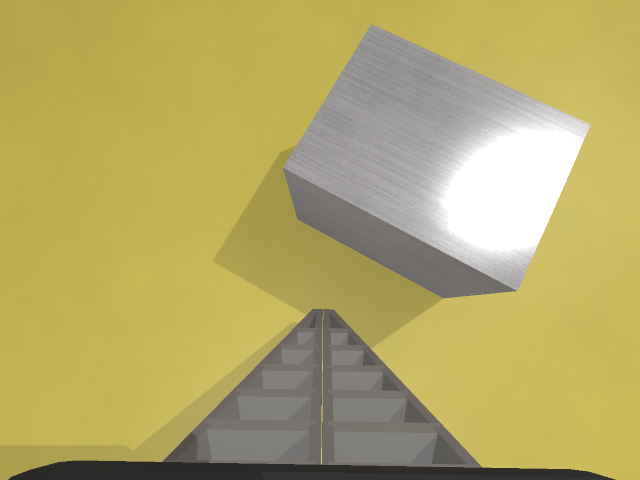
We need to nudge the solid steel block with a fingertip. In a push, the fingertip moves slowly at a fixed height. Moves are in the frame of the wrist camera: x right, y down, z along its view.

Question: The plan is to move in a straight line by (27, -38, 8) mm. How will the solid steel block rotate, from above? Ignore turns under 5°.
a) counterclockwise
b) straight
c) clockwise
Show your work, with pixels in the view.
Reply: The push goes from (323, 315) to (389, 214).
In the view, it goes mostly up.
The center of mass is at (413, 181). Projected to the push's height, it's at (403, 195).
The push's line passes through the center of mass.
Pushing up, through the center of mass, slides it with almost no turn.
Answer: b

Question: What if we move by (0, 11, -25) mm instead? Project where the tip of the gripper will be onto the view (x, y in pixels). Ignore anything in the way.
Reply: (323, 368)

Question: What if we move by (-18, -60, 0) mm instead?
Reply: (274, 154)
